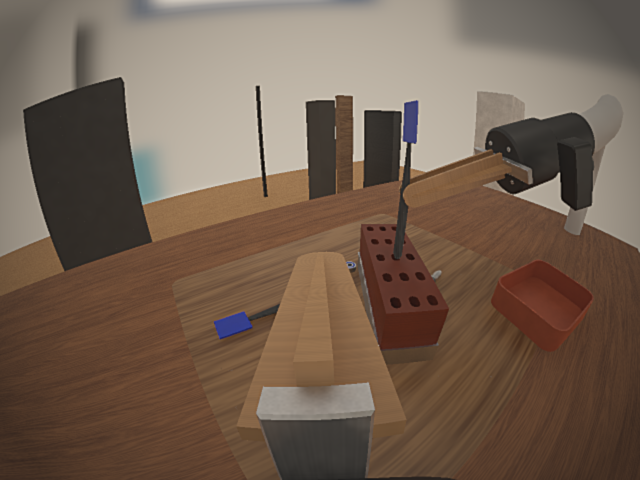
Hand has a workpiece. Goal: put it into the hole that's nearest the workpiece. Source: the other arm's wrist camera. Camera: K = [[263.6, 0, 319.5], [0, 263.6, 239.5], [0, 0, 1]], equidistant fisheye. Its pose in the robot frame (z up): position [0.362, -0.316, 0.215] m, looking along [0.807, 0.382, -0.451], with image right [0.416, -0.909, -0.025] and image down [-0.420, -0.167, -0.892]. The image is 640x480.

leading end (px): (396, 257)
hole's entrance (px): (395, 257)
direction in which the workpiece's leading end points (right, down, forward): [-0.01, 0.91, 0.41]
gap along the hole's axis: 2.6 mm
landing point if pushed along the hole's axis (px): (396, 259)
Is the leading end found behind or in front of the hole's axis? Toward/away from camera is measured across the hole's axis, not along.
in front
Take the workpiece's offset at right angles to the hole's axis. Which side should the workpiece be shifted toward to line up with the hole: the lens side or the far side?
the far side
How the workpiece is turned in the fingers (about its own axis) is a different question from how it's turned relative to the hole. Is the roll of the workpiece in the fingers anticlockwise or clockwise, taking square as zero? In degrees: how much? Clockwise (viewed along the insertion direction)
Unclear from this view: somewhere between 25° clockwise and 14° anticlockwise. I'd look again from closer, or from another side.
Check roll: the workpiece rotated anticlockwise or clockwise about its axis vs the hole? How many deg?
Unclear from this view: probably between 17° clockwise and 21° anticlockwise. A closer look or another angle would help.
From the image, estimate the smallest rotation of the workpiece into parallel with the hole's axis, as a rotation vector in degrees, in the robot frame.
[-1, -3, 0]
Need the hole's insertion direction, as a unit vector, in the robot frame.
[0.00, 0.00, -1.00]
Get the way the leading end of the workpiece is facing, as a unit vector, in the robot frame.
[-0.05, 0.01, -1.00]
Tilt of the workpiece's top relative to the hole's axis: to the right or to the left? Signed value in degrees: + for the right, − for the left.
+1
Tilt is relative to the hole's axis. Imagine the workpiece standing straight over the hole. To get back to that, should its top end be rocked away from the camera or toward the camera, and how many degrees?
Toward the camera, 3 degrees.
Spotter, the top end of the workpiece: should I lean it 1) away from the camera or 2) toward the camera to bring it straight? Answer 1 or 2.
2
